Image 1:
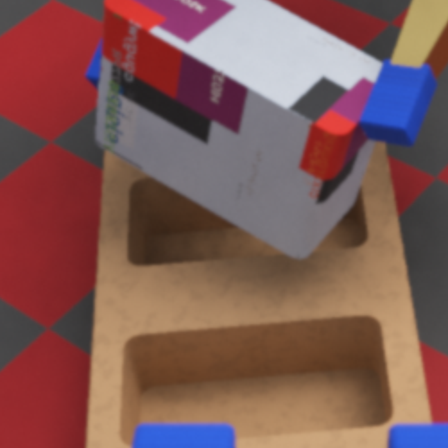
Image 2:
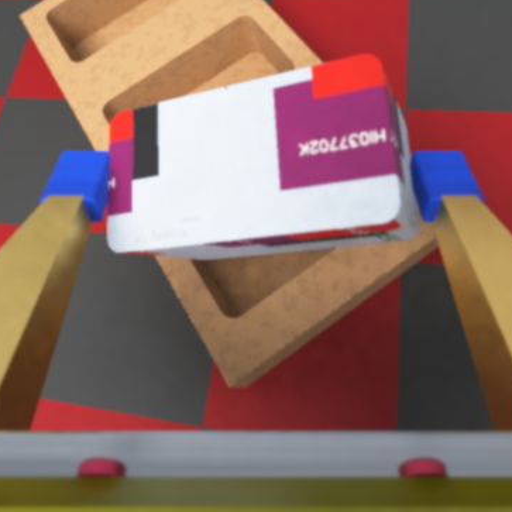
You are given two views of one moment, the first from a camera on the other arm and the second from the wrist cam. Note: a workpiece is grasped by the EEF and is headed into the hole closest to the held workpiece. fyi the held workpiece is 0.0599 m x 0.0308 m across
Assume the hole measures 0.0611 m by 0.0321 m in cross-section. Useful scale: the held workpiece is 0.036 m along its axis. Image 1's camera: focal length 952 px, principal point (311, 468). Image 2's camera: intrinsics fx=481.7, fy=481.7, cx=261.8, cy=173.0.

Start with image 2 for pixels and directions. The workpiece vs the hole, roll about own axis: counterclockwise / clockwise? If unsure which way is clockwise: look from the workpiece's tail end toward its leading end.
Clockwise
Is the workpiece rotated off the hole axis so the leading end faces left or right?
Right
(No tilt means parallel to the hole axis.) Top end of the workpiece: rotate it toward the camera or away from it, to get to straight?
Away
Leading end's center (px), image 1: (227, 170)
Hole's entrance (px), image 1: (245, 211)
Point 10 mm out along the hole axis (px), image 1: (241, 181)
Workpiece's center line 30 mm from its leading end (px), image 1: (250, 62)
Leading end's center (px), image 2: (293, 191)
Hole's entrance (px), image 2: (288, 212)
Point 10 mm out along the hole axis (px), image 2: (284, 200)
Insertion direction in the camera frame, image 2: [0.17, 0.40, 0.90]
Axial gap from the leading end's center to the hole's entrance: 13.5 mm
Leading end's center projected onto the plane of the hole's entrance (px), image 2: (298, 208)
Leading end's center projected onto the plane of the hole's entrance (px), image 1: (234, 210)
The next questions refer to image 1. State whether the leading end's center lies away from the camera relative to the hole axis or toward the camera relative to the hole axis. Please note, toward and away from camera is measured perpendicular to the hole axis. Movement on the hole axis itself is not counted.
Away
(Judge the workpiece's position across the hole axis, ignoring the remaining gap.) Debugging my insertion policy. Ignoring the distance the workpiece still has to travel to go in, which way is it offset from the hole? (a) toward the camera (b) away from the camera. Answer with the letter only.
b
